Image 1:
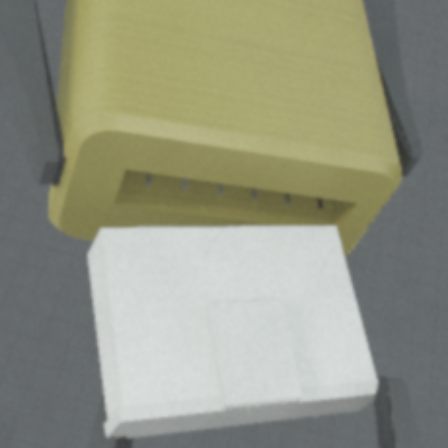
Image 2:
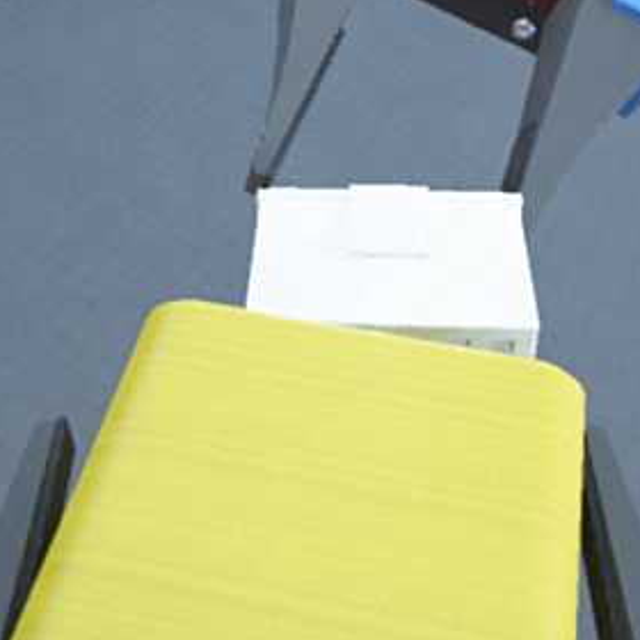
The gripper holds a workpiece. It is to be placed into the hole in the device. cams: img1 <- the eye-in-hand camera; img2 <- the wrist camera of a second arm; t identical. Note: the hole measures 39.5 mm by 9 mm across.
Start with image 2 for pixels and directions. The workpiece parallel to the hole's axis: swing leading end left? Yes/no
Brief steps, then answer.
Leading end at (390, 346)
20 mm back along its center line: (388, 249)
If it were straight, that would be at (412, 239)
The difference has a component of 20.8 px left
At about 6.7 px/mm, that's 20.8 / 6.7 = 3.1 mm
Its back end leans asin(3.1 / 20) = 9° that way, so its leading end points right
=> yes
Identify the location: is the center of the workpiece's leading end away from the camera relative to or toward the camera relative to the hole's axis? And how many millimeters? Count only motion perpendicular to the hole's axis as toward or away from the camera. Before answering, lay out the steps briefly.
Image 2: leading end at (390, 346), hole at (347, 389)
Image 1: leading end at (216, 238), hole at (238, 203)
Let g be the gap along the axis, d the offset away from image 2's camera, and s the offset to the right in image 2
s ≈ 4.3 mm
In image 2 it looks 6.9 mm out along the axis: 0.83 g - 0.56 d + 0.01 s = 6.9
In image 1 it looks 5.2 mm out along the axis: 0.8 g + 0.58 d - 0.16 s = 5.2
Solving: g = 7.8 mm, d = -0.6 mm
=> toward, 0.6 mm
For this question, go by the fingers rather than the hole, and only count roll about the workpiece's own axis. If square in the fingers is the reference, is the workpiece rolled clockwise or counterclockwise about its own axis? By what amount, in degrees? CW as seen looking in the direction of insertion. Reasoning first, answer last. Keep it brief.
Across its leading end, its midline runs from (246, 342) to (535, 350)
Square in the fingers, that would run from (254, 304) to (519, 386)
So it's rolled about 22° clockwise
=> clockwise, 22 deg
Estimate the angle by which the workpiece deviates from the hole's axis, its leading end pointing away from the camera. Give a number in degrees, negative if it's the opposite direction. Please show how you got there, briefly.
Leading end at (390, 346)
20 mm back along its center line: (388, 249)
If it were straight, that would be at (412, 239)
The difference has a component of 12.5 px away from the camera
At about 4.49 px/mm, that's 12.5 / 4.49 = 2.8 mm
Its back end leans asin(2.8 / 20) = 8° that way, so its leading end points toward the camera
=> -8
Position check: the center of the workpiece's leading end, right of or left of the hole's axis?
right
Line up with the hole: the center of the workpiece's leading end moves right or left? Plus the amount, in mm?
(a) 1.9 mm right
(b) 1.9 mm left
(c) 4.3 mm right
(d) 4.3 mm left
d
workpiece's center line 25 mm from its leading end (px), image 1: (246, 392)
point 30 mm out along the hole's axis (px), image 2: (386, 225)
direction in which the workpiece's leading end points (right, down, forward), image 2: [-0.04, 0.59, -0.81]
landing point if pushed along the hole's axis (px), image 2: (380, 393)
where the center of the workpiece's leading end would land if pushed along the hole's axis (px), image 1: (214, 198)
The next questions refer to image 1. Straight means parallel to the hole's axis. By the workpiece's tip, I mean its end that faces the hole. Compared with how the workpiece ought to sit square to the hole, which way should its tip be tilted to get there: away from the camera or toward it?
Away from the camera
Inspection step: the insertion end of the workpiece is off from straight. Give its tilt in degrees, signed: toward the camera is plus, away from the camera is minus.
10°
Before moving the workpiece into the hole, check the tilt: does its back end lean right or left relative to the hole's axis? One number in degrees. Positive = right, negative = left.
7
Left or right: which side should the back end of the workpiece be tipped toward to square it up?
Left
